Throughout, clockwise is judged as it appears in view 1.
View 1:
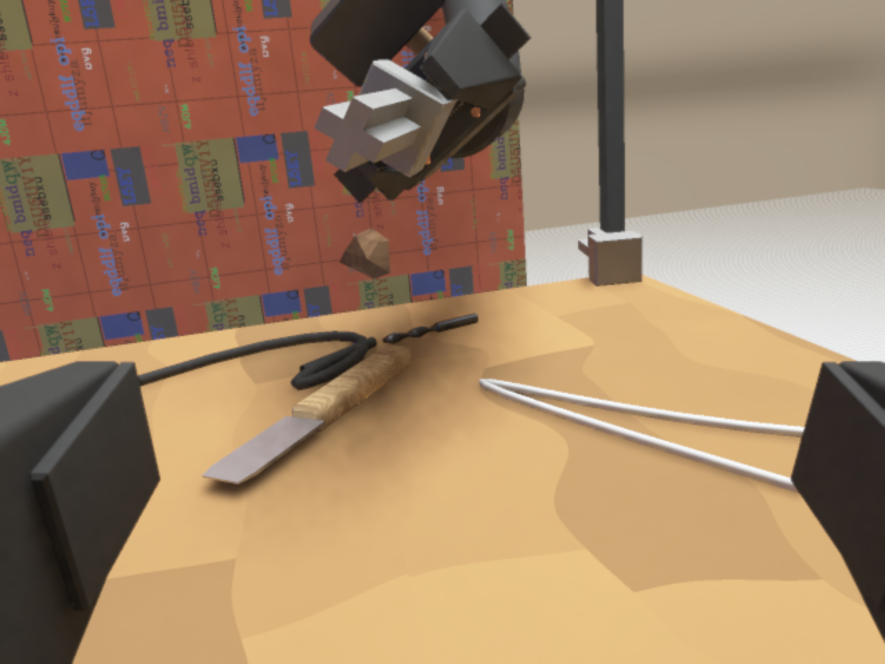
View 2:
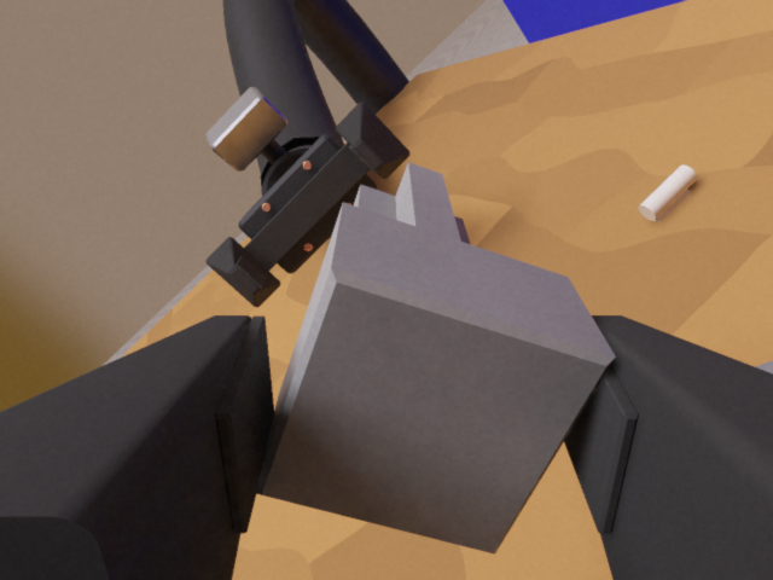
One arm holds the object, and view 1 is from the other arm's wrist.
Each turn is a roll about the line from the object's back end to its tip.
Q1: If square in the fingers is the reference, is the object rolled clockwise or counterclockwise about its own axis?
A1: counterclockwise
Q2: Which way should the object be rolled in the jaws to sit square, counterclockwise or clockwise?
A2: clockwise
